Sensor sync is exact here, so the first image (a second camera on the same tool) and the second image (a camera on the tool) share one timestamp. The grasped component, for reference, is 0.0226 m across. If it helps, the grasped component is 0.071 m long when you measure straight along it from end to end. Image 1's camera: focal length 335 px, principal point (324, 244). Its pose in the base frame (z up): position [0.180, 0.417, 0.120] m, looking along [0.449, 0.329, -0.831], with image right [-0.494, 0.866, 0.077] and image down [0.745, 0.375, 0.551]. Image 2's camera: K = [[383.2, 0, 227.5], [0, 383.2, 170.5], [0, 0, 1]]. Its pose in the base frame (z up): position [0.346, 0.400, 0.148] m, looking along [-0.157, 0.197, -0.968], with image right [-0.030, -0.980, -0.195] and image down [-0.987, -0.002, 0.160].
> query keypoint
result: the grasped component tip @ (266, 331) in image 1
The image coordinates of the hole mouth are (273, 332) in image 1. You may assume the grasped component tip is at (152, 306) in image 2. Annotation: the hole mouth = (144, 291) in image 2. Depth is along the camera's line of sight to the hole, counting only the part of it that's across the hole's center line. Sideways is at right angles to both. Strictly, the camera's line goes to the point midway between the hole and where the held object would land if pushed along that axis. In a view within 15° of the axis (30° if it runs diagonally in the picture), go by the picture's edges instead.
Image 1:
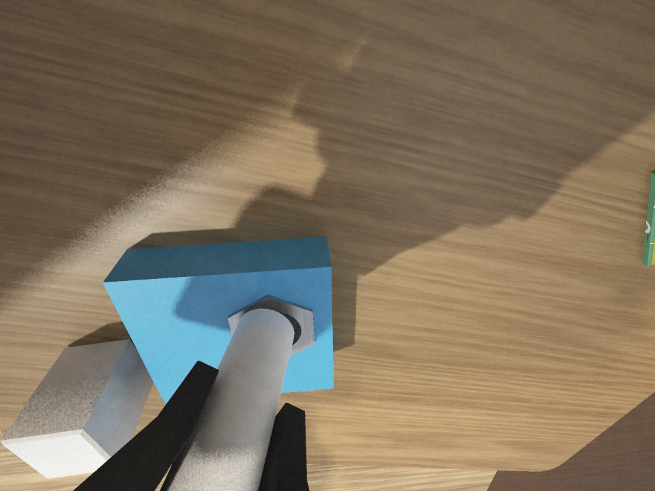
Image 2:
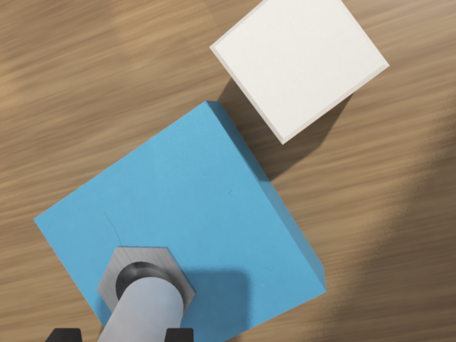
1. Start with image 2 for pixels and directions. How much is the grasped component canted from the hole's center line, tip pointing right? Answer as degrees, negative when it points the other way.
-9
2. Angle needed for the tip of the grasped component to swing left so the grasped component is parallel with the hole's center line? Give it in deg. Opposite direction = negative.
-9
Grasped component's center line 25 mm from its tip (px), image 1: (248, 382)
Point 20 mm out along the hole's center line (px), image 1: (270, 373)
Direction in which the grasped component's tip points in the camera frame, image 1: [0.08, -0.45, 0.89]
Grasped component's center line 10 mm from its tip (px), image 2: (146, 322)
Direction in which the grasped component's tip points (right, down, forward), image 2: [0.00, -0.18, 0.98]
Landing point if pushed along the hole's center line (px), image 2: (156, 300)
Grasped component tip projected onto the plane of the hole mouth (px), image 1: (266, 323)
